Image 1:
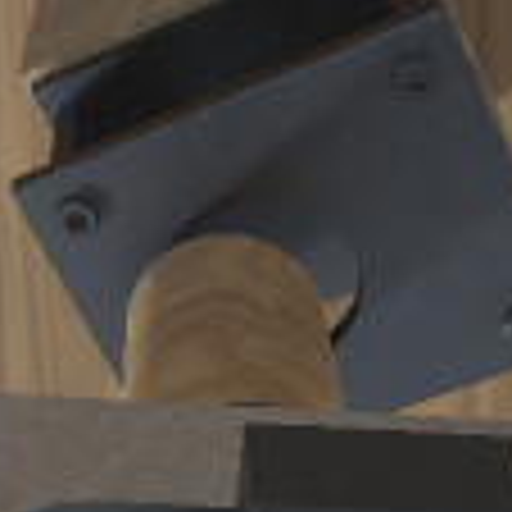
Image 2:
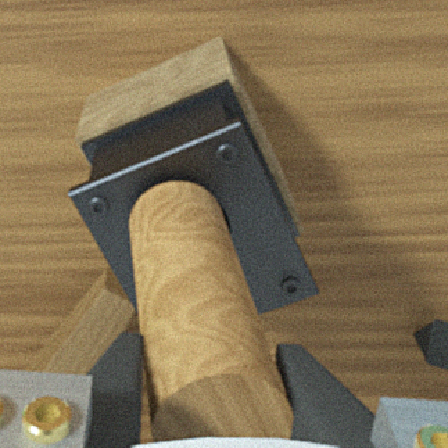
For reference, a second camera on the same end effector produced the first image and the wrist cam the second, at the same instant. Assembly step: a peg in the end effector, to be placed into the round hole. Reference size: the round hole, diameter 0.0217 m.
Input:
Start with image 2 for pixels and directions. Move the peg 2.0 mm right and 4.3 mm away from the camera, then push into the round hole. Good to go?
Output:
No. Tilt the peg's rear end 6 deg left, pivoting on its tip. Then make that move, and slide it straight in.
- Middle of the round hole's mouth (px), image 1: x=262, y=290
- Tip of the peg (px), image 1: x=225, y=325
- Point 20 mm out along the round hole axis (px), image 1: x=274, y=399
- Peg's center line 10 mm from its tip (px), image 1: x=228, y=370
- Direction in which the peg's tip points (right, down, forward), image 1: [0.09, -0.30, 0.95]
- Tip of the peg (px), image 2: x=175, y=223
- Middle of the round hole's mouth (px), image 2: x=184, y=230
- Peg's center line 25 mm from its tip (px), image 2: x=190, y=288
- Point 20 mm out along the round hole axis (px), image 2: x=187, y=280
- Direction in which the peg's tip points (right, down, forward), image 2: [-0.03, -0.37, 0.93]
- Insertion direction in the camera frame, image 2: [0.07, -0.38, 0.92]
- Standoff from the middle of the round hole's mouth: 3.7 mm
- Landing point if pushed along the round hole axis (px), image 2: x=175, y=214
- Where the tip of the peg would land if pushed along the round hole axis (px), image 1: x=224, y=306
